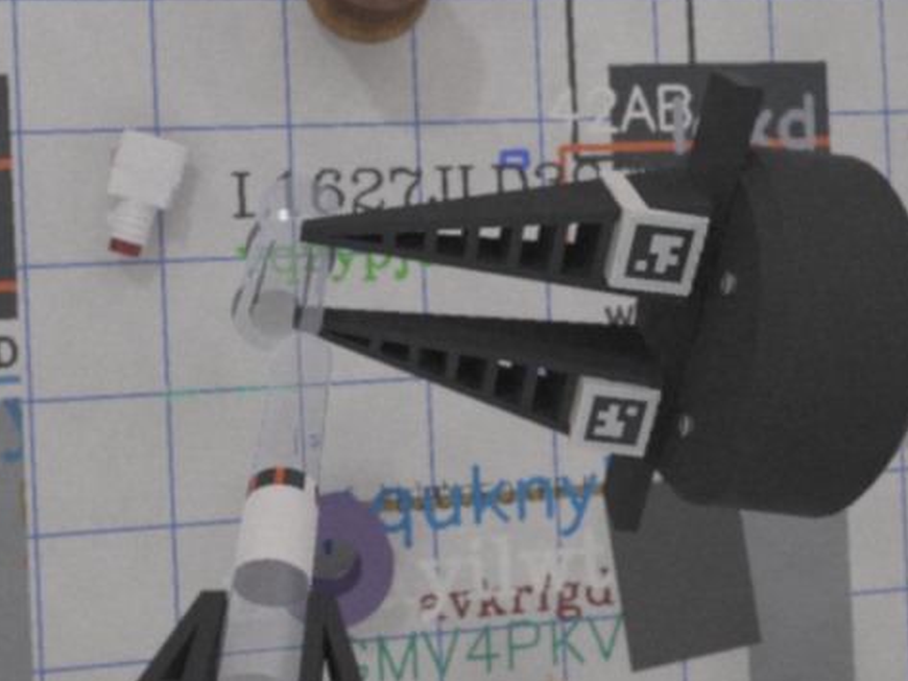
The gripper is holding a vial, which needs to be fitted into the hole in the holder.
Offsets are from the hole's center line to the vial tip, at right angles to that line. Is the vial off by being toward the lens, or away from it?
Toward the lens, 5 mm.
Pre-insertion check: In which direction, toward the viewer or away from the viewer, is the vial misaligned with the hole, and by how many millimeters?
Toward the viewer, 5 mm
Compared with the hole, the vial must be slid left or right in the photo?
Left
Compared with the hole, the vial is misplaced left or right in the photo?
Right
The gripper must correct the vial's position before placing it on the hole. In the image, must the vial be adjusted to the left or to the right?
To the left
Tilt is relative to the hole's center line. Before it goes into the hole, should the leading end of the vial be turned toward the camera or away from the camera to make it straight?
away
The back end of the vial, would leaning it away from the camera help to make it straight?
No
